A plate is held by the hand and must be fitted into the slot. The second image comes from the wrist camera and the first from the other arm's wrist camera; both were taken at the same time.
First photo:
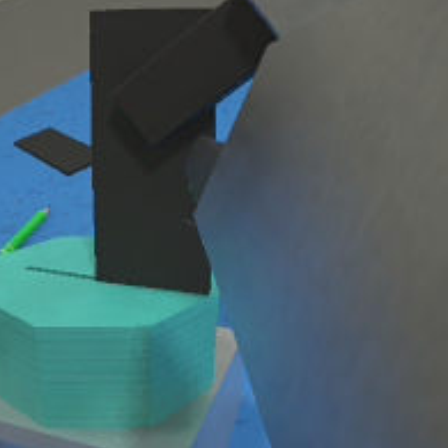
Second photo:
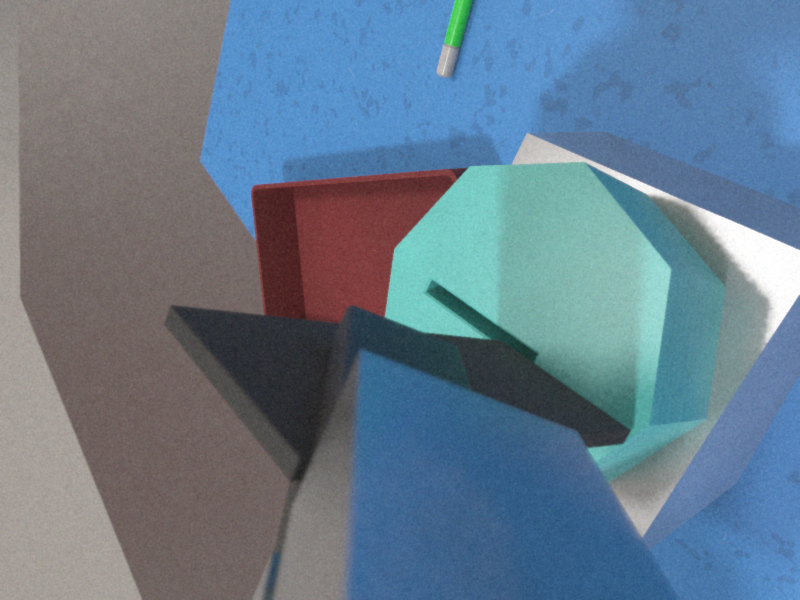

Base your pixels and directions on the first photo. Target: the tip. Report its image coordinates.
(152, 286)

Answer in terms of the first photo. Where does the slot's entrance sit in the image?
(75, 274)

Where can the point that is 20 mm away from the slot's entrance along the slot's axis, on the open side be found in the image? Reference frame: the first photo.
(73, 220)

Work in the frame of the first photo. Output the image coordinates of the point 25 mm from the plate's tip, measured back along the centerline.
(151, 214)

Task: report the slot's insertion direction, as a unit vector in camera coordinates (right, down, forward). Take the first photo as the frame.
[-0.04, 0.92, 0.40]

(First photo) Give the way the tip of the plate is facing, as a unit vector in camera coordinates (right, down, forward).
[-0.01, 0.92, 0.38]

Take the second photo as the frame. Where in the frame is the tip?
(558, 388)

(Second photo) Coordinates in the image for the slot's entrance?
(476, 320)

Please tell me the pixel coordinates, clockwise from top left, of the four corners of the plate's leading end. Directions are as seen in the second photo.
(501, 340), (631, 430), (623, 444), (495, 352)

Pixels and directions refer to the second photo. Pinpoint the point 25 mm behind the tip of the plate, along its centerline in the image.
(496, 387)

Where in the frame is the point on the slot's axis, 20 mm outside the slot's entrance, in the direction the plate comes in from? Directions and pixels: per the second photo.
(427, 315)

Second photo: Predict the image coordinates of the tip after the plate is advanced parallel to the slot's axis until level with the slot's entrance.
(559, 388)

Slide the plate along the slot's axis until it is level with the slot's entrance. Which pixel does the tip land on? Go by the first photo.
(152, 288)

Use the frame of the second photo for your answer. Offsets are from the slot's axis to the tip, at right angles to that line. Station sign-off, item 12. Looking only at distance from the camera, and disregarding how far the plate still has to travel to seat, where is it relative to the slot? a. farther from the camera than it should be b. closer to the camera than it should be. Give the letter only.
b

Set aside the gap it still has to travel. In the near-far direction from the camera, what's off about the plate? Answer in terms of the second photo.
It's too near the camera.

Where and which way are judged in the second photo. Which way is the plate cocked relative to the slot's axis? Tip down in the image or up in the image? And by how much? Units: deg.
down, 1.0°

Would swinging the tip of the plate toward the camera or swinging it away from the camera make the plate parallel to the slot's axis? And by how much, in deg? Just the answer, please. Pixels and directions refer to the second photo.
away, 1.1°

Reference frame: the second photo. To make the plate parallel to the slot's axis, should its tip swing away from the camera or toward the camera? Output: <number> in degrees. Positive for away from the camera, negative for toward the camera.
+1.1

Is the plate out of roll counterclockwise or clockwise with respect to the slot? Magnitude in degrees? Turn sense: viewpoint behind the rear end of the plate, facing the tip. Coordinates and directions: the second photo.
counterclockwise, 1.4°
